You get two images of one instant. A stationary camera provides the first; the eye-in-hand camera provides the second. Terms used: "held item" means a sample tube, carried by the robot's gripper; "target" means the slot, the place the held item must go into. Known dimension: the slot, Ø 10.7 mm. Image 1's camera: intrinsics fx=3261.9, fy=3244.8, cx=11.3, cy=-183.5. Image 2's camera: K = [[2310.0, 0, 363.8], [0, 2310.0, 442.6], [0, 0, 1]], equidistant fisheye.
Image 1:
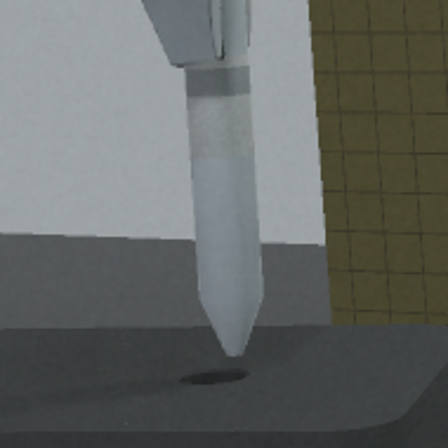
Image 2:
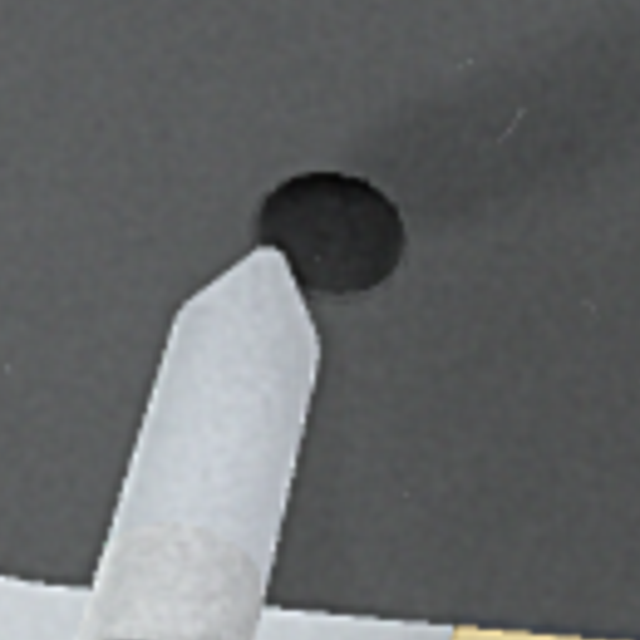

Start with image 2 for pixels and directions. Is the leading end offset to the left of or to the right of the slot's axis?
Left
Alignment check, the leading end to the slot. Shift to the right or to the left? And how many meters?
Right, 0.0038 m
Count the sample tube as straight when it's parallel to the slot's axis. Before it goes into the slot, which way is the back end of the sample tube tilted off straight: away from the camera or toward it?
The back end is tilted 2° away from the camera.
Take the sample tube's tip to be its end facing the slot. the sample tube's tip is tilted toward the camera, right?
yes
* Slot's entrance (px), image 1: (212, 376)
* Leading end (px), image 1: (234, 354)
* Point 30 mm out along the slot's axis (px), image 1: (198, 188)
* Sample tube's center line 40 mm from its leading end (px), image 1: (218, 101)
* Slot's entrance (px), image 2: (330, 238)
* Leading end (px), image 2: (268, 261)
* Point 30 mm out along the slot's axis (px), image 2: (259, 516)
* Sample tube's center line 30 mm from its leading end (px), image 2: (186, 563)
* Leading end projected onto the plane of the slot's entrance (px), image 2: (275, 234)
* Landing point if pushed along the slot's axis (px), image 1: (236, 375)
